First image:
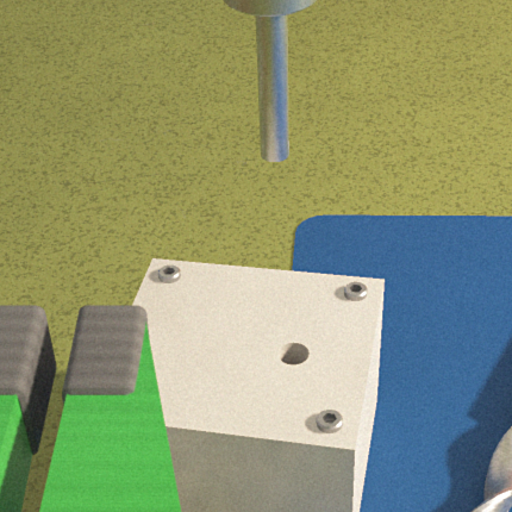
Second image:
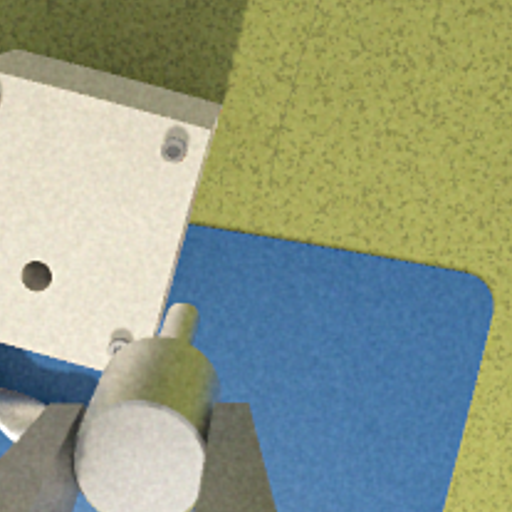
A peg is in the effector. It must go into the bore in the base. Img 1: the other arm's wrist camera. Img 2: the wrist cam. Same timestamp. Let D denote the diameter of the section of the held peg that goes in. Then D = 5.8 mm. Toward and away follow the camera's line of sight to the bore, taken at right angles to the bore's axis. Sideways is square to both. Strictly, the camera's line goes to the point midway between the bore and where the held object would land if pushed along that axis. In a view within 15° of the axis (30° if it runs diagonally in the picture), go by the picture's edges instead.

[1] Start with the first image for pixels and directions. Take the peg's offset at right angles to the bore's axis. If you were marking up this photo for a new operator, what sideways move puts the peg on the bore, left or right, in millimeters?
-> Right, 2 mm
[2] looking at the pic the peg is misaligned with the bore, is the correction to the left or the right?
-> to the right
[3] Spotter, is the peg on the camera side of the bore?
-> No
